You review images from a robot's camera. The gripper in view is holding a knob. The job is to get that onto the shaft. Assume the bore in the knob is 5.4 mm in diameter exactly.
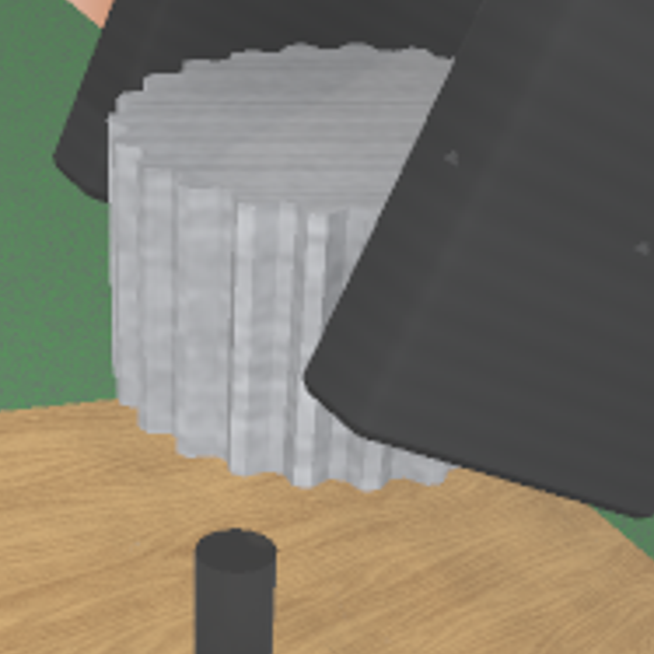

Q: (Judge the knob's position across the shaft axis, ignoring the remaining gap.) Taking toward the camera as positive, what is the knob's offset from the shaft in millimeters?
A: 0.8 mm
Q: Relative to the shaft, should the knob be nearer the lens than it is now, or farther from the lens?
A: Farther
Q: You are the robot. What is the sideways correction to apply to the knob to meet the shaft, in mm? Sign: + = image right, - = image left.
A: -5.6 mm
